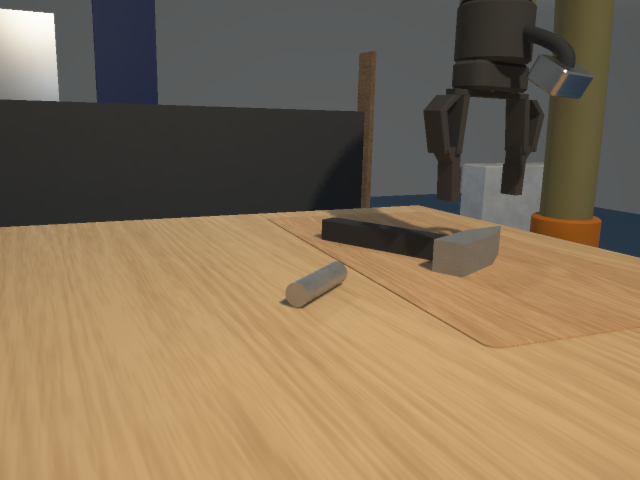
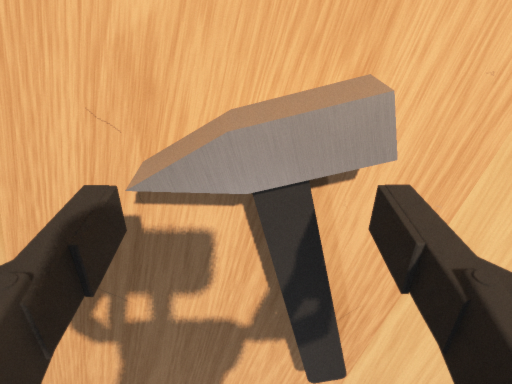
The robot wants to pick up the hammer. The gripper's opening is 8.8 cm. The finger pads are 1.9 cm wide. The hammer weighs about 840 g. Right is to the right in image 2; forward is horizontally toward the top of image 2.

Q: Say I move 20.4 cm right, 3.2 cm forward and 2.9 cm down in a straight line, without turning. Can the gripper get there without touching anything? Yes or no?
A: Yes
